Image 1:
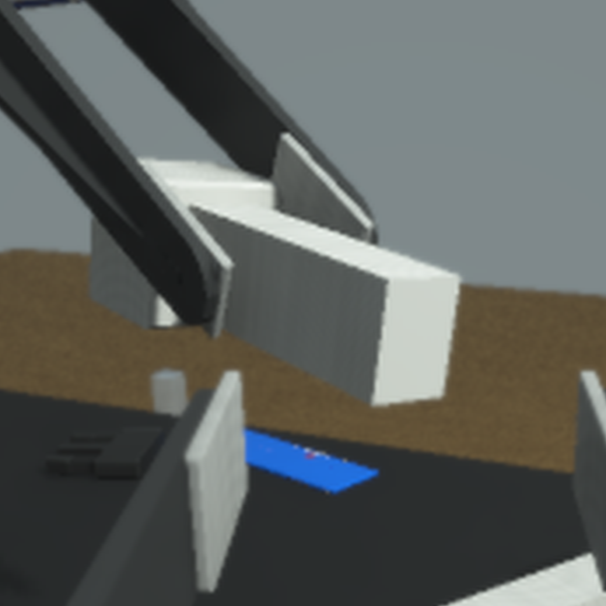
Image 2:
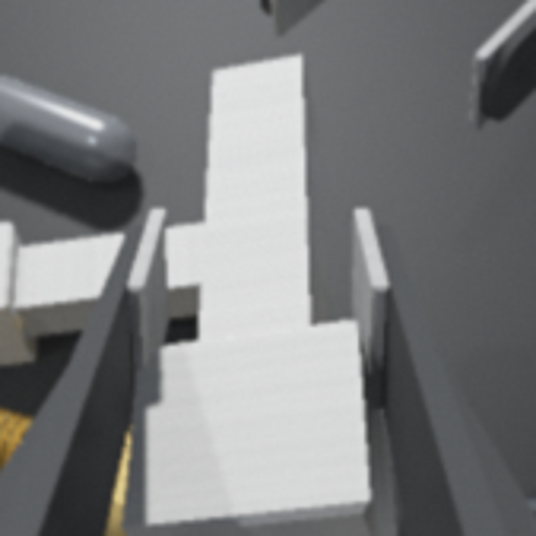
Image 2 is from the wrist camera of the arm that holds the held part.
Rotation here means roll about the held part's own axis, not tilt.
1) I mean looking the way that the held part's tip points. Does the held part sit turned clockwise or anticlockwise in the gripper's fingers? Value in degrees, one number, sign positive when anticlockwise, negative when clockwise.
13
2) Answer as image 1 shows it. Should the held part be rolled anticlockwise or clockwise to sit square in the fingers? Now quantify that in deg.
13 degrees anticlockwise
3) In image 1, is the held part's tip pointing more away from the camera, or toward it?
toward
